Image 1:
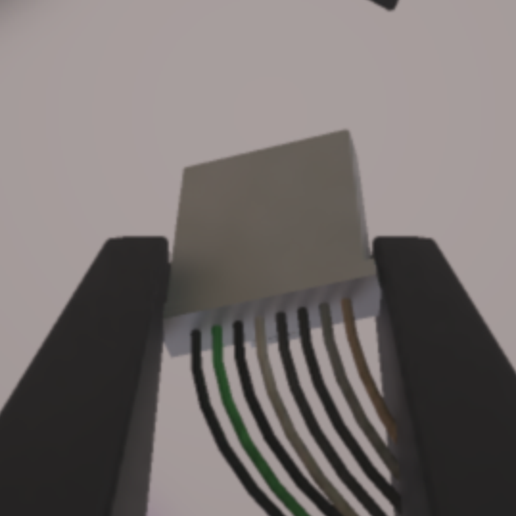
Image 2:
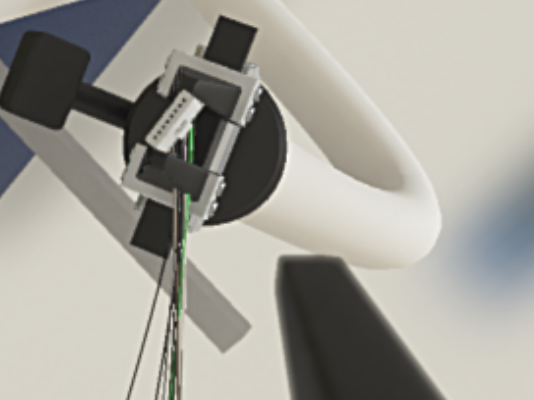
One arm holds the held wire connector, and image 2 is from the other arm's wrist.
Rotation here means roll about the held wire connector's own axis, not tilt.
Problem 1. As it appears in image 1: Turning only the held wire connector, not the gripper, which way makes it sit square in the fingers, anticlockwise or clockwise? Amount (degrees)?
clockwise, 16°
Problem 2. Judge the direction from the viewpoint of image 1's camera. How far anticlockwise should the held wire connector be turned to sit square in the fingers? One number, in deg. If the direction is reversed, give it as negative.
-16
